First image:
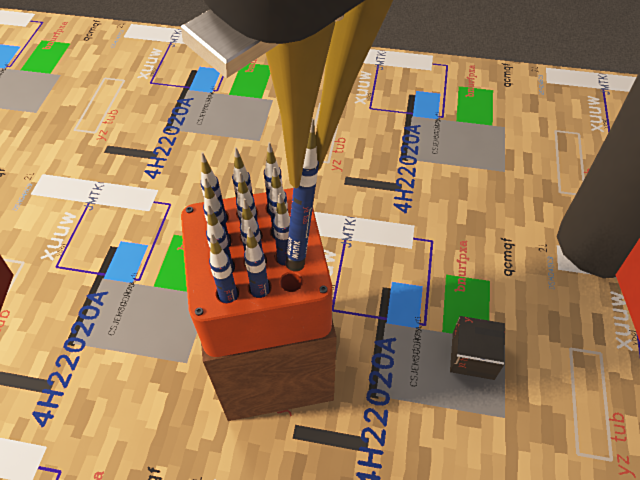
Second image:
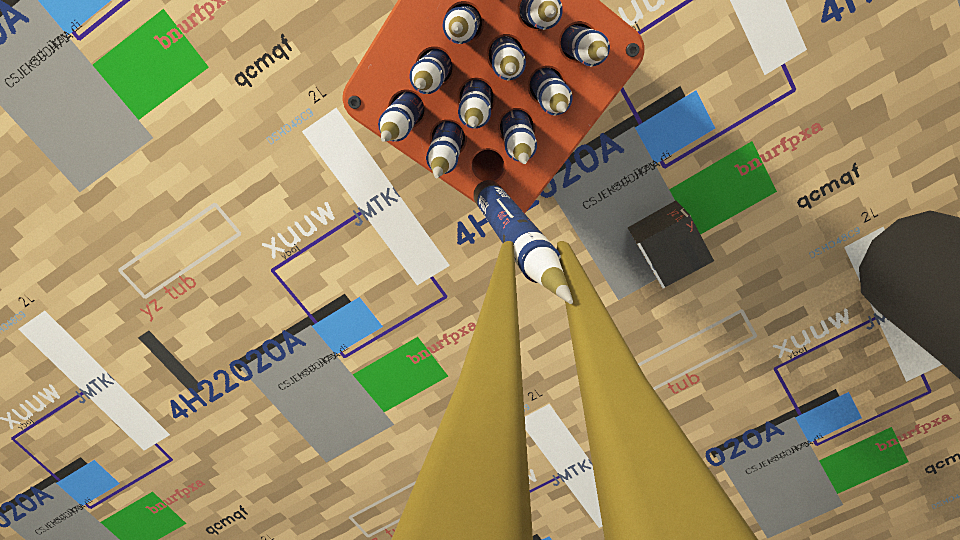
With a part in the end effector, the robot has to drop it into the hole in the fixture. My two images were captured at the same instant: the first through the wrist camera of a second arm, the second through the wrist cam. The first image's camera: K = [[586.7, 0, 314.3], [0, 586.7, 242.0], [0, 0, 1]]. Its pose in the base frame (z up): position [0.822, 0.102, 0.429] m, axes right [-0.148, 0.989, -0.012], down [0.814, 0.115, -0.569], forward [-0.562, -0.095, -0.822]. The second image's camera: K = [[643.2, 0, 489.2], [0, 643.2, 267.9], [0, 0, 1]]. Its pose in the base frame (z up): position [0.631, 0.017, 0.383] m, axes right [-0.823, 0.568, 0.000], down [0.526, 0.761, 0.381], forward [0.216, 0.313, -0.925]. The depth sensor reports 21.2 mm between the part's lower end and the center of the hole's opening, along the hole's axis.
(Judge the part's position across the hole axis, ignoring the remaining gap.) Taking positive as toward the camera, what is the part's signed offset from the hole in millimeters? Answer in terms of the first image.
+3.3 mm
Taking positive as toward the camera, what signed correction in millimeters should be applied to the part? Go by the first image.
-3.3 mm
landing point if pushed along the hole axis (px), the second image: [487, 177]
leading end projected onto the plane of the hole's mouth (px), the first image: [296, 286]
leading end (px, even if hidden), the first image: [294, 265]
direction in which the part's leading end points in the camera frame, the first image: [-0.11, 0.69, 0.72]
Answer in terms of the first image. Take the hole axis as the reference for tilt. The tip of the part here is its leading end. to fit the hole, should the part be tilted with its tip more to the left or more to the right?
right
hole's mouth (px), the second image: [488, 166]
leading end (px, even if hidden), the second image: [487, 193]
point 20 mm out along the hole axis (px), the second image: [487, 180]
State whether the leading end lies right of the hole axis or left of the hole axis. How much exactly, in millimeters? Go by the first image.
right, 2.7 mm
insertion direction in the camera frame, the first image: [0.01, 0.57, 0.82]
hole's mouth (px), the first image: [291, 281]
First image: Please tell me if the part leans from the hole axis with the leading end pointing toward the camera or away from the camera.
toward
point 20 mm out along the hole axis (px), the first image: [289, 261]
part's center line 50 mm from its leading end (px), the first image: [304, 191]
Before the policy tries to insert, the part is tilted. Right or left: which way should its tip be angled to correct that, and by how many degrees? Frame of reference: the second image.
Right, 11 degrees
